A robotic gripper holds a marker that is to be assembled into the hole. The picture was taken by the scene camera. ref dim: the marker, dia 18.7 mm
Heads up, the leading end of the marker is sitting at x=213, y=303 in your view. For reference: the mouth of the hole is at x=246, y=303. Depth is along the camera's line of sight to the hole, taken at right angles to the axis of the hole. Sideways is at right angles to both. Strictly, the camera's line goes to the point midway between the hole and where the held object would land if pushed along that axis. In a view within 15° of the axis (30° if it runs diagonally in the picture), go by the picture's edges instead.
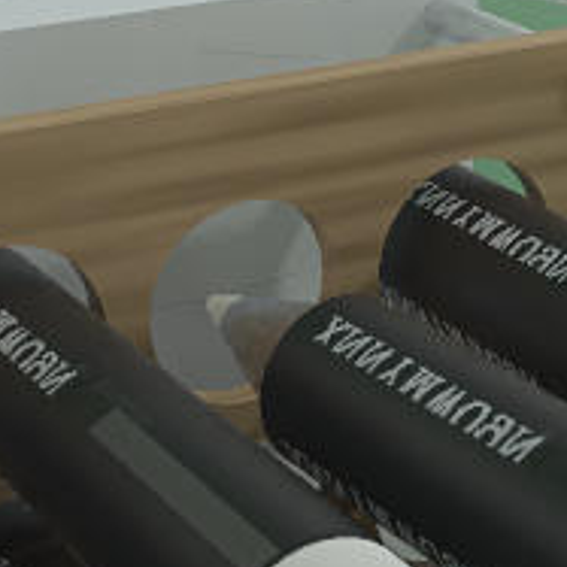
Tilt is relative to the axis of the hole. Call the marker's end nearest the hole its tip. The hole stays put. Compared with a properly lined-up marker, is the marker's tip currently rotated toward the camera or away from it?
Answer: The tip is rotated 3° toward the camera.
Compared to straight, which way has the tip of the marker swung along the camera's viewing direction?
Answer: Toward the camera
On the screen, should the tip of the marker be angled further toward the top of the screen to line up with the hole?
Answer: Yes
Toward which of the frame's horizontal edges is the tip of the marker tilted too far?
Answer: Toward the bottom edge
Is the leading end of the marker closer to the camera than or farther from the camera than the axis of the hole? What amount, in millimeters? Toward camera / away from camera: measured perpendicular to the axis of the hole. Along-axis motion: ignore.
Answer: Closer, 5.1 mm
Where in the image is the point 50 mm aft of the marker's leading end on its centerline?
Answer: x=497, y=481
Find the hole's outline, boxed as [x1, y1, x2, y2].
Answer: [150, 199, 339, 403]
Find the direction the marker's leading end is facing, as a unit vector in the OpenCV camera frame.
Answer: [-0.53, -0.26, 0.81]
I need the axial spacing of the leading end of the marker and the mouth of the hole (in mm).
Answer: 1.9 mm
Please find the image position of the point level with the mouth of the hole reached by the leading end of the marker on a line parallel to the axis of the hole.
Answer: x=205, y=297
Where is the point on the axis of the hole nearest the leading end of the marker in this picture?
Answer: x=255, y=308
